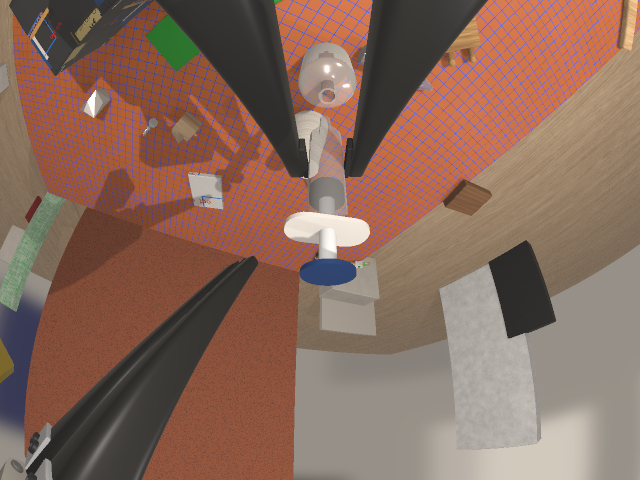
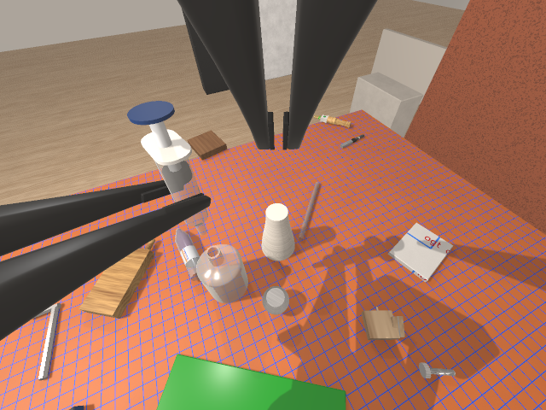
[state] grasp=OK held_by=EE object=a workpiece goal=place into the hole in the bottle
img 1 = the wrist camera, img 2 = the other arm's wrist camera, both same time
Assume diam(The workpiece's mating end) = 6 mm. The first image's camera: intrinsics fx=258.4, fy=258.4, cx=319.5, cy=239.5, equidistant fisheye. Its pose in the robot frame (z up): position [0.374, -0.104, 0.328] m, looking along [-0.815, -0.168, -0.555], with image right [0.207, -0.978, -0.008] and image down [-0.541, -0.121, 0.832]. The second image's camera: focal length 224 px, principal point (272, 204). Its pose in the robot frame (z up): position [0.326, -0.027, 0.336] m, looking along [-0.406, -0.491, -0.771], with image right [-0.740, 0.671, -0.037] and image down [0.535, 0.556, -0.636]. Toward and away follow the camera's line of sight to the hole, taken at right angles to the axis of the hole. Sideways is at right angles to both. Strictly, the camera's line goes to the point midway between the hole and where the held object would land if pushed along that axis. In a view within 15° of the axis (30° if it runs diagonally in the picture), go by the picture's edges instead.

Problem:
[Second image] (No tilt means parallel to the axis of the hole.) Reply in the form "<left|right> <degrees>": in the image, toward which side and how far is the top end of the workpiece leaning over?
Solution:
right 2.4
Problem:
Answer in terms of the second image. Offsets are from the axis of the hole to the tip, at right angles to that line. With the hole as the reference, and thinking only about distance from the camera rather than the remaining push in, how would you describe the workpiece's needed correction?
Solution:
Further from the camera
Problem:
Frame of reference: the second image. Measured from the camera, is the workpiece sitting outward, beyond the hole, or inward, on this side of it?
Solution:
Inward
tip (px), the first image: (325, 119)
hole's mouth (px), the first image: (327, 96)
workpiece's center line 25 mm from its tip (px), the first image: (325, 150)
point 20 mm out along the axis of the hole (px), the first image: (328, 111)
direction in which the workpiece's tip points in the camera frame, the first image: [0.00, -0.86, 0.51]
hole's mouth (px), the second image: (212, 251)
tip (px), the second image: (203, 232)
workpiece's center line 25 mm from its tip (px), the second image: (192, 207)
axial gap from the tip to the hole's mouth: 30.1 mm
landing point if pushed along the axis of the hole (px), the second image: (214, 253)
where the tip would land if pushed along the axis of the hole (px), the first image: (324, 95)
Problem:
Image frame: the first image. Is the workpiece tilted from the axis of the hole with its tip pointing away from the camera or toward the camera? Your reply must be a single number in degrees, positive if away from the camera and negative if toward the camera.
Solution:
-2.7
